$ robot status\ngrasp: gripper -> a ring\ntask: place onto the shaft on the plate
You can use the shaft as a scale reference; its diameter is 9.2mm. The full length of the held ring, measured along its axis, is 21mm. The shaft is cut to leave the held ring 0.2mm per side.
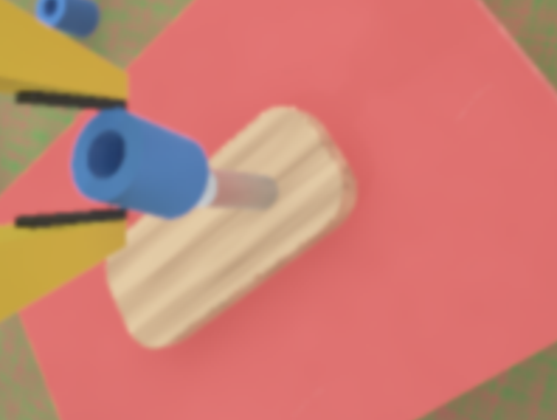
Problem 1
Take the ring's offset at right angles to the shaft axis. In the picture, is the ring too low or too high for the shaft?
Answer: It's too high in the picture.

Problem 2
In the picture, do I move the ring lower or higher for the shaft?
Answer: Move it lower in the picture.

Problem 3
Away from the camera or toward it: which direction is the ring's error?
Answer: Toward the camera.

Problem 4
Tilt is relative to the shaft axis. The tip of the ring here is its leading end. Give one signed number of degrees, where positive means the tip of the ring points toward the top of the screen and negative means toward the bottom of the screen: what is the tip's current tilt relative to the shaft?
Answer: -8
